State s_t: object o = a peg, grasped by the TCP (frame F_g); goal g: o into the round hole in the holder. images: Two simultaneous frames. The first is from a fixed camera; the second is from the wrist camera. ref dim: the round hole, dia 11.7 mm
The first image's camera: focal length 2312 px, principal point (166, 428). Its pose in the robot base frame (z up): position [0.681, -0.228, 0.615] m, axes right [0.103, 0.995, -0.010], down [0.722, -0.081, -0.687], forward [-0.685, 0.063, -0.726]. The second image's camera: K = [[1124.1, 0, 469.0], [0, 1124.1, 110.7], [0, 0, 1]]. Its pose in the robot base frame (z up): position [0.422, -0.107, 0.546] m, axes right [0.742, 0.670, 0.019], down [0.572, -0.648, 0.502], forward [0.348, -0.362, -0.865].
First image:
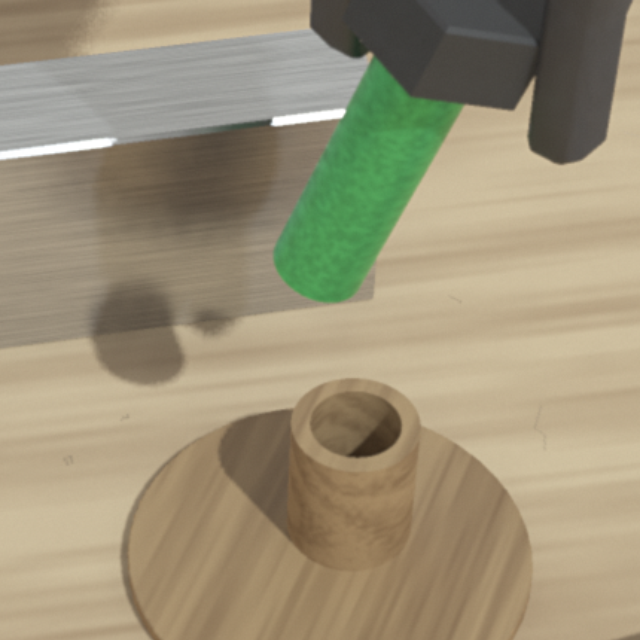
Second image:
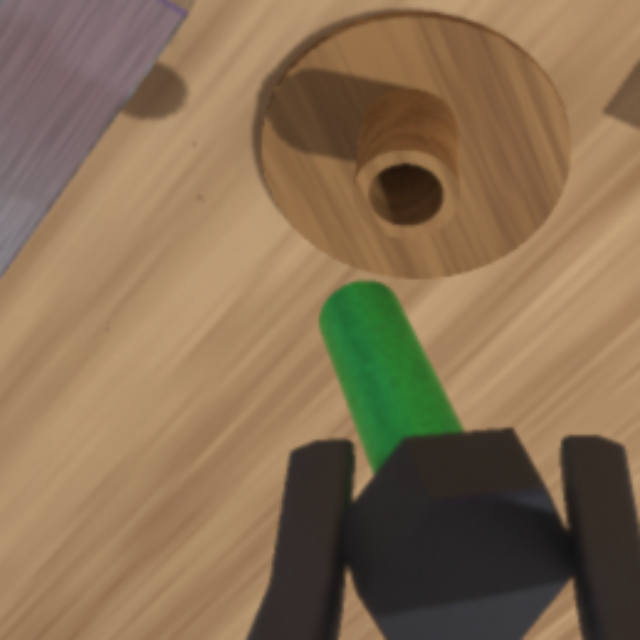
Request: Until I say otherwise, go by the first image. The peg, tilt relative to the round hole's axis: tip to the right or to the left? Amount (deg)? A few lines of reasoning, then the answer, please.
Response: Tip at (313, 273)
30 mm back along its center line: (407, 101)
If it were straight, that would be at (323, 72)
The difference has a component of 85.3 px to the right
At about 9.11 px/mm, that's 85.3 / 9.11 = 9.4 mm
Its tail end leans asin(9.4 / 30) = 18° that way, so its tip points to the left
Answer: left, 18°
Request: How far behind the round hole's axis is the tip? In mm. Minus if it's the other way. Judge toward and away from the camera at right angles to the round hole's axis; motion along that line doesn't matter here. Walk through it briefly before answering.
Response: The first image: tip at (313, 273), round hole at (355, 424)
The second image: tip at (357, 311), round hole at (406, 195)
Let g be the gap along the axis, d the offset away from the first image's camera, and s the offset to the right in the first image
s ≈ -6.3 mm
In the first image it looks 17.7 mm out along the axis: 0.69 g + 0.72 d + 0.01 s = 17.7
In the second image it looks 16.1 mm out along the axis: 0.57 g - 0.62 d - 0.54 s = 16.1
Solving: g = 24.0 mm, d = 1.6 mm
Answer: 1.6
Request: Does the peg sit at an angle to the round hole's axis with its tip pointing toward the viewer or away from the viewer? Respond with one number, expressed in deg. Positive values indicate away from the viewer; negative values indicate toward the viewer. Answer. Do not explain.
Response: 5
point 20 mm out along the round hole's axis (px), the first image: (364, 309)
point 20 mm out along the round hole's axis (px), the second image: (401, 277)
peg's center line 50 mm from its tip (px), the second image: (473, 578)
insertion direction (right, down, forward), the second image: [-0.02, -0.50, 0.86]
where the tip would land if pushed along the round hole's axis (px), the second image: (368, 209)
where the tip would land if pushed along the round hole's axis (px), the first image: (306, 412)
